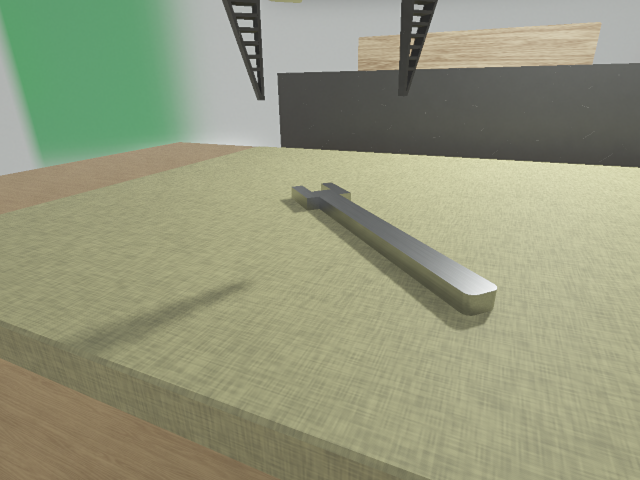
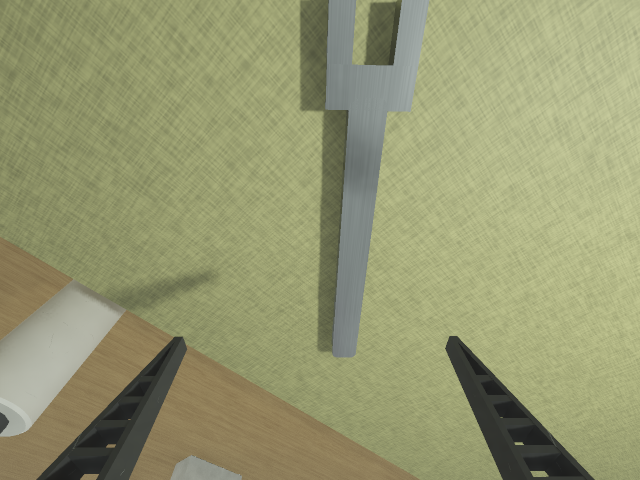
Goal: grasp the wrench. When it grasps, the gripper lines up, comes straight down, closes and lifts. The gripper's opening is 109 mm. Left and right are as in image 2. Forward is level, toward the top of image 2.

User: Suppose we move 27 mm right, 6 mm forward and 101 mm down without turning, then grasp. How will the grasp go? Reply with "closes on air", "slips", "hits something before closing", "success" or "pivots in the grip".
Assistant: success

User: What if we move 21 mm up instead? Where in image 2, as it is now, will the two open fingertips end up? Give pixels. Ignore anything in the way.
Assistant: (161, 390) and (470, 389)

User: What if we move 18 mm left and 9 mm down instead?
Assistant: (153, 326) and (399, 326)

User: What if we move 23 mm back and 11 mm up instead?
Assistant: (188, 401) and (444, 400)

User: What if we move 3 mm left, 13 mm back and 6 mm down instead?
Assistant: (190, 351) and (428, 350)

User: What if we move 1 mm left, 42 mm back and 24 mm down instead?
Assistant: (217, 358) and (411, 358)

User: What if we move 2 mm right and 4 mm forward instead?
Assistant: (187, 335) and (454, 335)

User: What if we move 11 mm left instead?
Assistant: (159, 342) and (421, 341)

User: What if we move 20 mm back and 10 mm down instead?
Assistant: (203, 353) and (429, 353)
